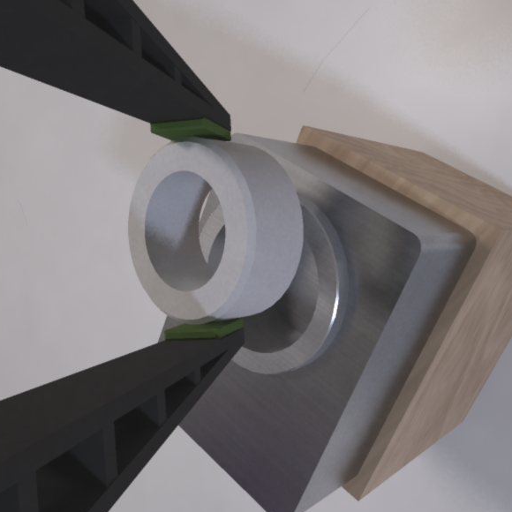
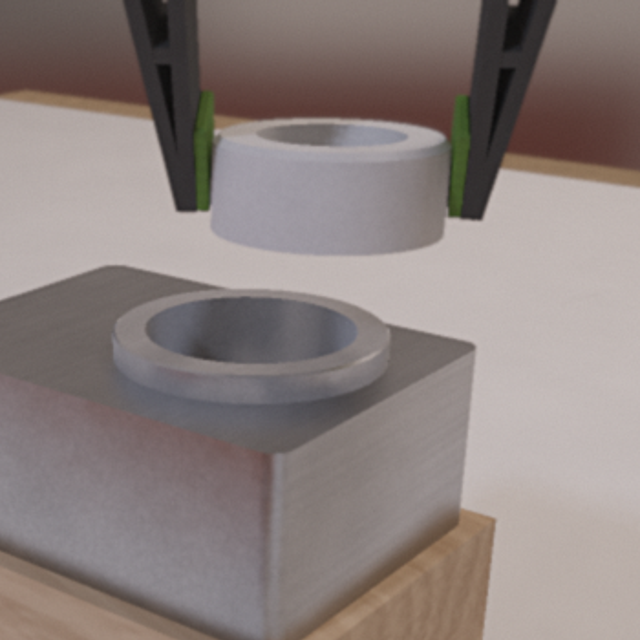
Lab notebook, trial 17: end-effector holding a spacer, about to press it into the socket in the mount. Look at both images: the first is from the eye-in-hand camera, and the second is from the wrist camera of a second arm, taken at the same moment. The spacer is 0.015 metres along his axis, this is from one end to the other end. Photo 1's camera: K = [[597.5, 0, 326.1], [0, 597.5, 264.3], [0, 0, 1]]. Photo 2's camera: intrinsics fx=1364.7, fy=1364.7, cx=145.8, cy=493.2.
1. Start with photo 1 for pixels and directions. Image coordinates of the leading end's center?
[236, 230]
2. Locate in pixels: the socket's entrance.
[258, 281]
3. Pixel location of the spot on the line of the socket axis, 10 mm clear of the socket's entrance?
[232, 284]
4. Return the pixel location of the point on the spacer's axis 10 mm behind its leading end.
[201, 231]
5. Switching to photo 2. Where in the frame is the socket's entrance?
[250, 327]
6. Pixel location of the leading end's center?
[326, 229]
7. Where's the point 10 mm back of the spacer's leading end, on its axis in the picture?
[329, 166]
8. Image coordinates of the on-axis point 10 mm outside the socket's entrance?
[252, 273]
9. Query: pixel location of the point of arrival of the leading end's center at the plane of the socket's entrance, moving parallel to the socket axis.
[320, 354]
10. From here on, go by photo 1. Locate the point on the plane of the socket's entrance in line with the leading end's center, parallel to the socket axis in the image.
[294, 229]
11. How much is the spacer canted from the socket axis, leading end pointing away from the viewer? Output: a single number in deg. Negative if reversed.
-2
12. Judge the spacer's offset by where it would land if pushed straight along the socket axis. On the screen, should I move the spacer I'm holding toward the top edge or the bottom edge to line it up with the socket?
bottom
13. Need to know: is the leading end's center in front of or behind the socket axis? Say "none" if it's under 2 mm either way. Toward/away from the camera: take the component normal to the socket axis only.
in front
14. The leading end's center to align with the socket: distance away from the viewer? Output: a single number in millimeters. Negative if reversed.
13.1
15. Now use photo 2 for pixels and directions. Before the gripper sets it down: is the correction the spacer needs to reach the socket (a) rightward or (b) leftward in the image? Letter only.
b
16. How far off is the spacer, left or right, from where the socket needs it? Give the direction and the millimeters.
12.2 mm right
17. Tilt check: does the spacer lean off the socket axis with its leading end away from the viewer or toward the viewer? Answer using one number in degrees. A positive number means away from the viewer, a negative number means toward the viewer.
-2
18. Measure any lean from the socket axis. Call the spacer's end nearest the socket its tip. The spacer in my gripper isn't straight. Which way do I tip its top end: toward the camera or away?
Toward the camera.
